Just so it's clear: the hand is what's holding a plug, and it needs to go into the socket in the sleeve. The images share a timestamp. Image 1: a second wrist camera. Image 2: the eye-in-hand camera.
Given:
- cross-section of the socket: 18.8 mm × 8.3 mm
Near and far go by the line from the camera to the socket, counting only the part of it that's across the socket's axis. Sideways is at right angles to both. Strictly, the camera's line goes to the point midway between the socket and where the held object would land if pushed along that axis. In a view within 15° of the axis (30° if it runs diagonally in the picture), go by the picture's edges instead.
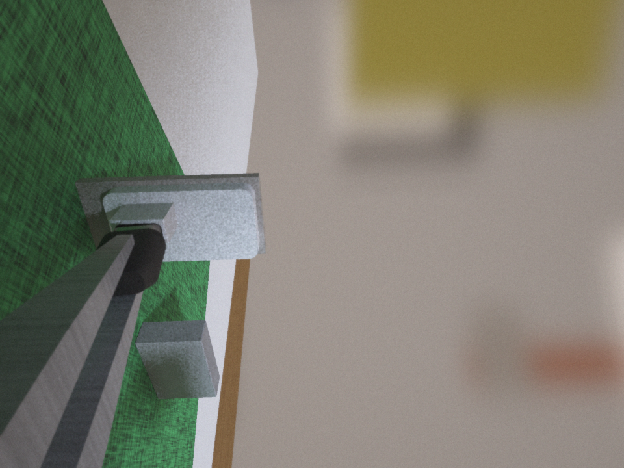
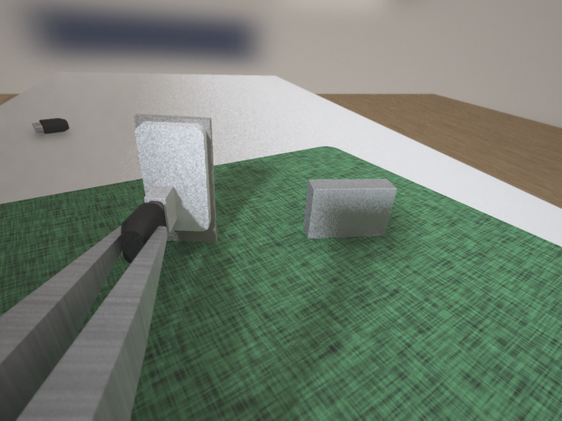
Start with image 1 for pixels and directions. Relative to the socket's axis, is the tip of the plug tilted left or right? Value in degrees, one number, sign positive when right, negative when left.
-6
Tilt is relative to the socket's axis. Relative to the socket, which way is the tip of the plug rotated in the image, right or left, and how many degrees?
Left, 6 degrees
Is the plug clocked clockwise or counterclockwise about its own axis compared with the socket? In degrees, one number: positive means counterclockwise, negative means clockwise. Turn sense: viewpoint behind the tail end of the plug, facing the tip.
0
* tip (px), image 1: [138, 234]
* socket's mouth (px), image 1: [139, 232]
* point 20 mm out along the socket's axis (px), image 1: [121, 259]
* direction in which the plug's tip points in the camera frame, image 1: [-0.16, -0.50, 0.85]
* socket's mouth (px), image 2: [157, 216]
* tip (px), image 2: [156, 217]
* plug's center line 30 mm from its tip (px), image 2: [136, 243]
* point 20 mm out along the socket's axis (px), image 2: [144, 236]
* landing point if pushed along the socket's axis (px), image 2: [157, 216]
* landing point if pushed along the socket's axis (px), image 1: [139, 232]
